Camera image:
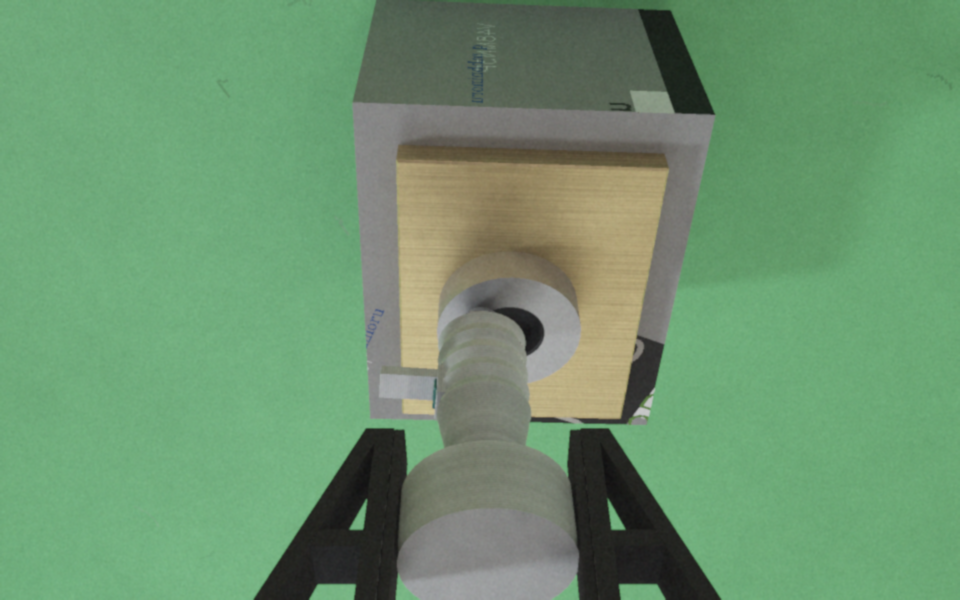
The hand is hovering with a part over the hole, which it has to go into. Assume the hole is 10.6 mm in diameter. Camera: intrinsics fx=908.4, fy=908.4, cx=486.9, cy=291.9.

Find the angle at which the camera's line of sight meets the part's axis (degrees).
41
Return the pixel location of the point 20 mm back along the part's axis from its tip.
(483, 414)
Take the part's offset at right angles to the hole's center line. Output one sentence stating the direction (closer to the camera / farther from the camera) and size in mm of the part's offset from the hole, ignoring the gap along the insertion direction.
The part is 4 mm closer to the camera.
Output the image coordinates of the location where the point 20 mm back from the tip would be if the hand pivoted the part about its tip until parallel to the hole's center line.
(481, 414)
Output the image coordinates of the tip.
(481, 319)
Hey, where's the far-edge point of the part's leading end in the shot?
(481, 332)
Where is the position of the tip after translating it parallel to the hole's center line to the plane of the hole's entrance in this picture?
(481, 314)
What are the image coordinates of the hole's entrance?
(509, 334)
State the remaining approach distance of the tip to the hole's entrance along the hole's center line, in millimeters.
1 mm
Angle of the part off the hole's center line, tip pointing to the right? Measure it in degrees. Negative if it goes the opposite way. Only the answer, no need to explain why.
-1
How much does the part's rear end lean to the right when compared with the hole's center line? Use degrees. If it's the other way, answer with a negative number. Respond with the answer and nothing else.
1
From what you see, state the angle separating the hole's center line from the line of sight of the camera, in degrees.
42
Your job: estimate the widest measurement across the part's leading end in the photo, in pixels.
34
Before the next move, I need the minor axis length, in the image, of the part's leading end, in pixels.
25
